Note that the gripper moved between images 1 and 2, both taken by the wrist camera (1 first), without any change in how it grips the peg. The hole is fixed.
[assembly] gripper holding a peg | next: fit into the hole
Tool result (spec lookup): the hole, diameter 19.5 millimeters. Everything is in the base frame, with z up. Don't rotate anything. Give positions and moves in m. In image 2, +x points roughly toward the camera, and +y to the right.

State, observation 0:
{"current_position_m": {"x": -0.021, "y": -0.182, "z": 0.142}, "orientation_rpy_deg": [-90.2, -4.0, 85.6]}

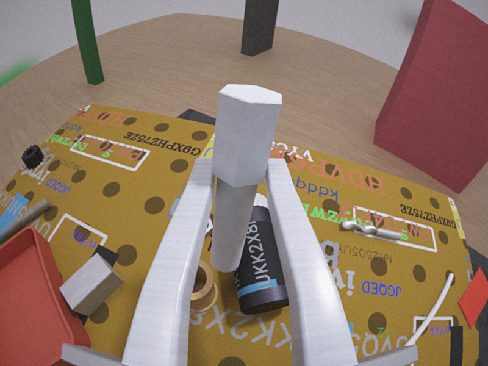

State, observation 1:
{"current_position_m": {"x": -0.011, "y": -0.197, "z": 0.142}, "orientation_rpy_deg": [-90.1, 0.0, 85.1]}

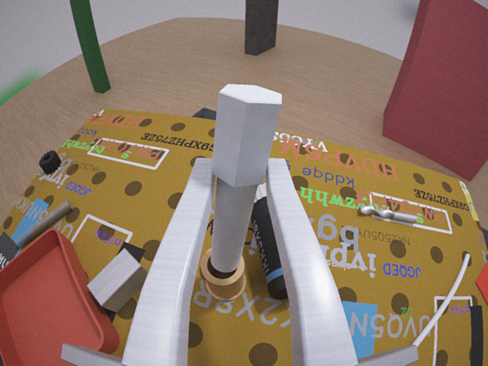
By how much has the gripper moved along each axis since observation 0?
{"x": 0.010, "y": -0.015, "z": 0.000}
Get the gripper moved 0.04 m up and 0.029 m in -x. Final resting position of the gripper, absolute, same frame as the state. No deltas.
{"x": -0.040, "y": -0.197, "z": 0.182}
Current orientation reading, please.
[-90.1, 0.0, 85.1]
